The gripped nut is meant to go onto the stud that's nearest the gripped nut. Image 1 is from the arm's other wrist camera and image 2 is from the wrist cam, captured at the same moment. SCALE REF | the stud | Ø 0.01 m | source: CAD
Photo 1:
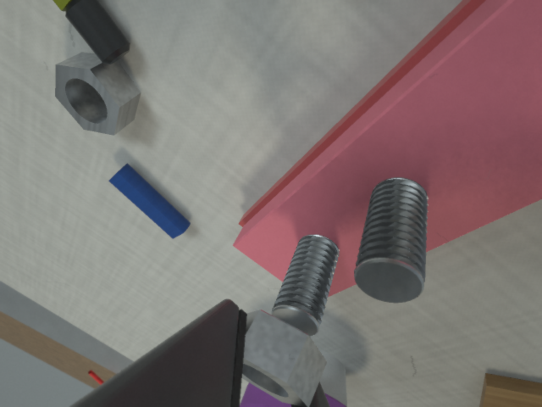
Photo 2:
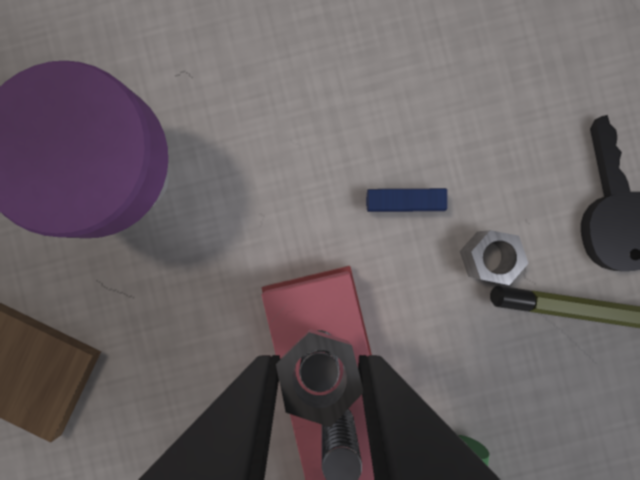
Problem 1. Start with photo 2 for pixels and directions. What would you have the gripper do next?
Swing the gripped nut's tail end 11° away from the camera, pivoting on its leading end. Shift the gripped nut 2 mm away from the camera. Then guide it straight on.
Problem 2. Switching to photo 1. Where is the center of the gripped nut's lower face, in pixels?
[282, 336]
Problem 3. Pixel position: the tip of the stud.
[294, 323]
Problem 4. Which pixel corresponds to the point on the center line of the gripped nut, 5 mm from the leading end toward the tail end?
[269, 361]
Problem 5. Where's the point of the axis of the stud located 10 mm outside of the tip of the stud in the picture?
[277, 373]
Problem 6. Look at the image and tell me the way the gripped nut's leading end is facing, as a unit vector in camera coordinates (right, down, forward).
[0.47, -0.69, 0.55]
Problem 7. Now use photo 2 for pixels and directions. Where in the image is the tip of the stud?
[319, 372]
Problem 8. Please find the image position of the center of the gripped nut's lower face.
[319, 369]
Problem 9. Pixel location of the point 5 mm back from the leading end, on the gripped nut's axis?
[319, 374]
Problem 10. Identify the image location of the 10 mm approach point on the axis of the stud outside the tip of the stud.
[318, 393]
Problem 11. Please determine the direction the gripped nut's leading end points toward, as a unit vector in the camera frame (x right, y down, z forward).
[0.00, 0.20, 0.98]
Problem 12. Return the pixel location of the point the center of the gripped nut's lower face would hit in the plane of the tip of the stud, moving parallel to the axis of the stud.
[319, 364]
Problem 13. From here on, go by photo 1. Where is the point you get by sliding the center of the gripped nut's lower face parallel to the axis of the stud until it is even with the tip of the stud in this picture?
[286, 323]
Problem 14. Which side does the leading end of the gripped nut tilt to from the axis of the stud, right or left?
right
